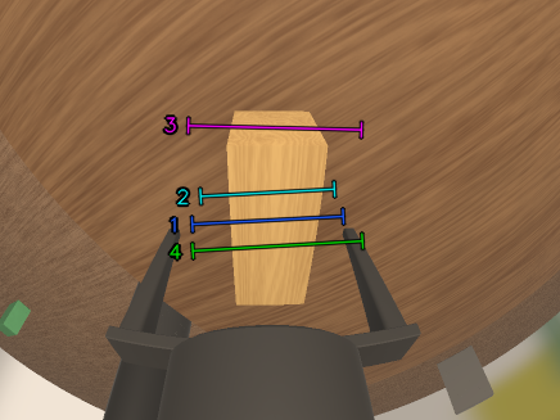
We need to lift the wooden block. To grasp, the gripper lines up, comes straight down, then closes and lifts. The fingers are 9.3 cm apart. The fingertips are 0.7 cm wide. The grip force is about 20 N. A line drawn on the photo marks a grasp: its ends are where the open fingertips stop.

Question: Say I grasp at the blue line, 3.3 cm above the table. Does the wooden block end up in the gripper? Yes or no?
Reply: Yes
